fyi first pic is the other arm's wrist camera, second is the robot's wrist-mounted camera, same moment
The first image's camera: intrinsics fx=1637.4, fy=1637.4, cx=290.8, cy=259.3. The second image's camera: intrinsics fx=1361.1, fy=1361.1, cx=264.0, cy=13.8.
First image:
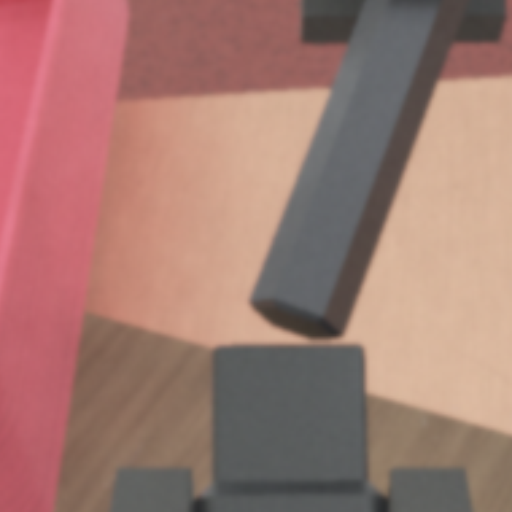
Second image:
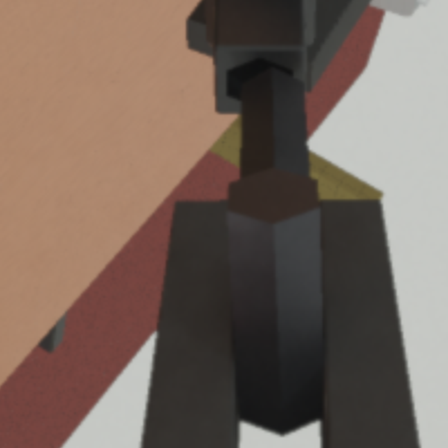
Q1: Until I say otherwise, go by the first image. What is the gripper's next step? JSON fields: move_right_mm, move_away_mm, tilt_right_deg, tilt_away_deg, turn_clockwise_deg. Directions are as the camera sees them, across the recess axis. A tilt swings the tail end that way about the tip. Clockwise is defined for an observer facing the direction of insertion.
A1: {"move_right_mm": -0.5, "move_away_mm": 1.7, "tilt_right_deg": -21, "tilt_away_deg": 0, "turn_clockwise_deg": 2}
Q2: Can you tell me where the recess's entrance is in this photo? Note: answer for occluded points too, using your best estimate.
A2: (288, 359)
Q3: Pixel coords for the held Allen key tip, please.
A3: (293, 324)
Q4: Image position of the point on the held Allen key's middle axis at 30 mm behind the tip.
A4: (406, 28)
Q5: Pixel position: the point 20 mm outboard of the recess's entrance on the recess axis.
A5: (285, 146)
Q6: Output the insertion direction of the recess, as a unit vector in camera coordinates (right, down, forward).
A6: [0.01, 0.95, -0.31]
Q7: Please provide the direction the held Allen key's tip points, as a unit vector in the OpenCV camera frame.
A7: [-0.34, 0.89, -0.29]
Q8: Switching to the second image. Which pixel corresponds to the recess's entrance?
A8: (259, 83)
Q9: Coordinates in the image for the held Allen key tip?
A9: (273, 97)
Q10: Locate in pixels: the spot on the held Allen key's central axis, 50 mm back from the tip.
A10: (280, 356)
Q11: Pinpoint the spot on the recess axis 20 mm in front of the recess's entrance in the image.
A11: (259, 213)
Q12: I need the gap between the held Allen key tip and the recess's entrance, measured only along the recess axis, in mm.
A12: 2.7 mm
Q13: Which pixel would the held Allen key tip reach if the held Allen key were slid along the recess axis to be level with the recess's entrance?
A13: (273, 80)
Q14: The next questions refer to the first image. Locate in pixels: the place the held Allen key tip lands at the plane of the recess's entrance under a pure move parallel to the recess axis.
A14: (294, 354)
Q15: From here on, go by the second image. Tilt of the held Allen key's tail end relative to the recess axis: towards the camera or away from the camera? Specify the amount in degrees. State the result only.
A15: Towards, 21°
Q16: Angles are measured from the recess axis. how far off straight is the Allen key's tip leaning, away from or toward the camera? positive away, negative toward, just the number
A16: +21°
